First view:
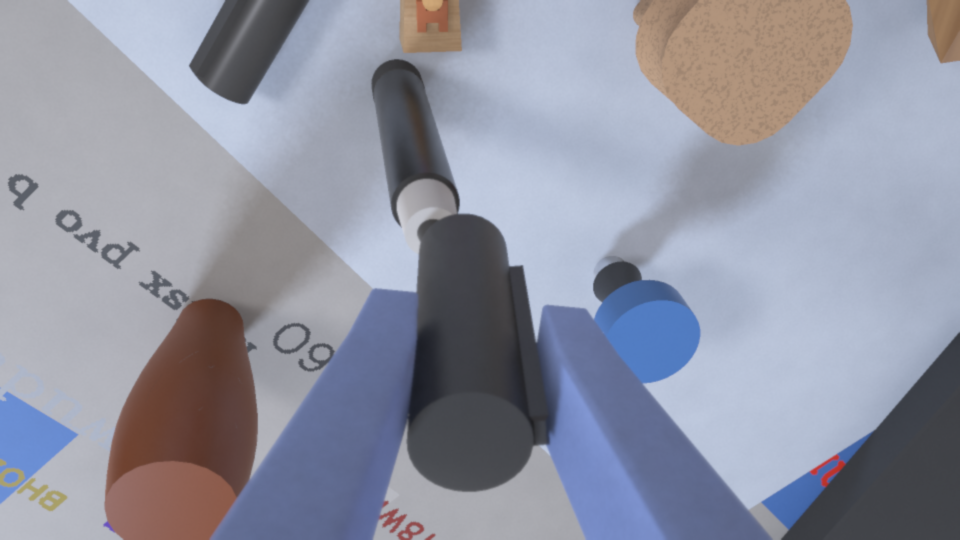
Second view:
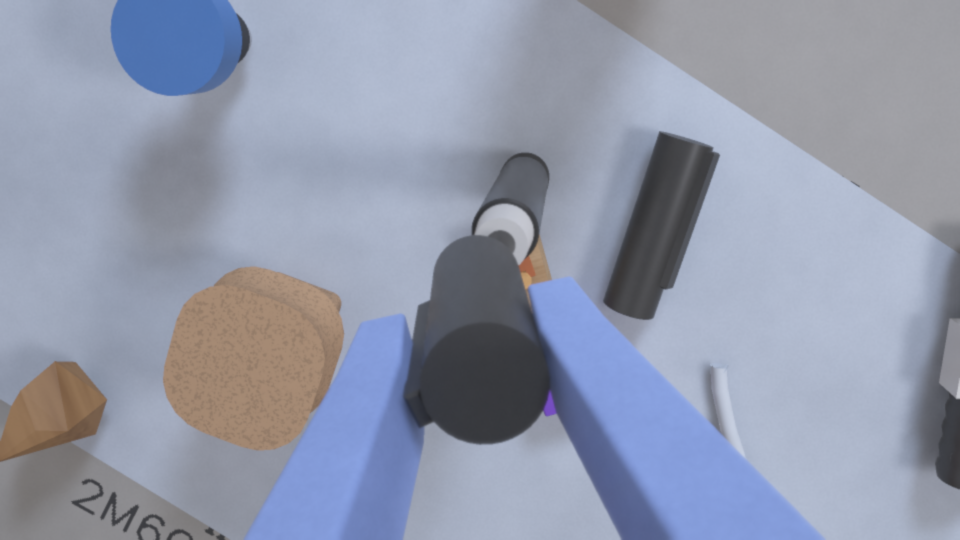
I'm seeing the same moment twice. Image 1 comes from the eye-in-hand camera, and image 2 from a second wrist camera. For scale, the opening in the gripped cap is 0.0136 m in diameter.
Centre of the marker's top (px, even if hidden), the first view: [437, 252]
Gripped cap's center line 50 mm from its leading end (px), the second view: [483, 369]
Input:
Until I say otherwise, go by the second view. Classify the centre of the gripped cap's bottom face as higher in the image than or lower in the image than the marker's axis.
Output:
Lower
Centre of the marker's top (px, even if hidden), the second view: [496, 254]
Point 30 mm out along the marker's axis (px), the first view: [457, 339]
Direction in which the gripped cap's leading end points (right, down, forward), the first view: [-0.03, -0.47, 0.88]
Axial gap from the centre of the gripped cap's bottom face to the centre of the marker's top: 5 mm
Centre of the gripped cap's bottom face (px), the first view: [463, 252]
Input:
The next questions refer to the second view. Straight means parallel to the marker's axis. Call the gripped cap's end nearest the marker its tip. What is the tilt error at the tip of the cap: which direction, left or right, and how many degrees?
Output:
Left, 7°
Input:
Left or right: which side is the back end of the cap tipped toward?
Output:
Right
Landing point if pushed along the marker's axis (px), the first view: [459, 241]
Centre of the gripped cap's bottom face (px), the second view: [476, 277]
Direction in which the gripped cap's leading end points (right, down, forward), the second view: [-0.02, -0.24, 0.97]
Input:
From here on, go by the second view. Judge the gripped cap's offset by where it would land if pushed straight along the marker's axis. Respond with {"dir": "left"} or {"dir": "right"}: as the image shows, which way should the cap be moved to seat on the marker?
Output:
{"dir": "right"}
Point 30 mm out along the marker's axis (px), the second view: [481, 297]
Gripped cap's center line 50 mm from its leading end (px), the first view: [469, 417]
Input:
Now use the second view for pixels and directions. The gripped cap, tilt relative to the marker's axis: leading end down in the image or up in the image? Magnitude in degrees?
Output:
Down, 1 deg
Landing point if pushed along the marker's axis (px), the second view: [479, 271]
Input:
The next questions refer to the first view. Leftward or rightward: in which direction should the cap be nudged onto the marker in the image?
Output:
Leftward
